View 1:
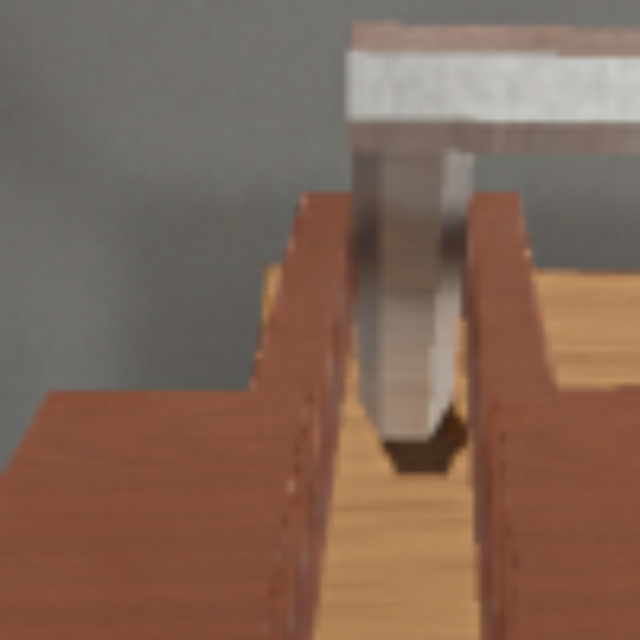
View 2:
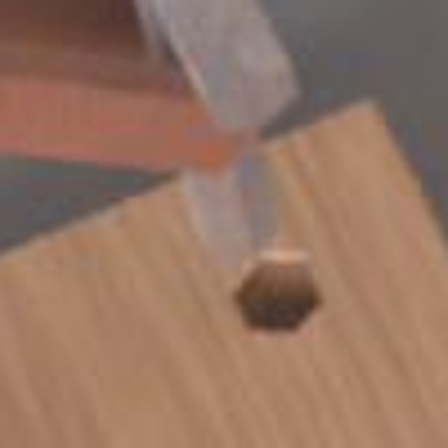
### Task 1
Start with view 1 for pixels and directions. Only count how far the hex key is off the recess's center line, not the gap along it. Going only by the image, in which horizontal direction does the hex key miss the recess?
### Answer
Leftward

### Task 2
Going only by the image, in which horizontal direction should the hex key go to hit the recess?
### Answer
Rightward

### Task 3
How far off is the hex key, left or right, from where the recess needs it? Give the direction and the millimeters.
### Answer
2 mm left

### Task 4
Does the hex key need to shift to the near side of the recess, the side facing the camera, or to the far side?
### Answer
far
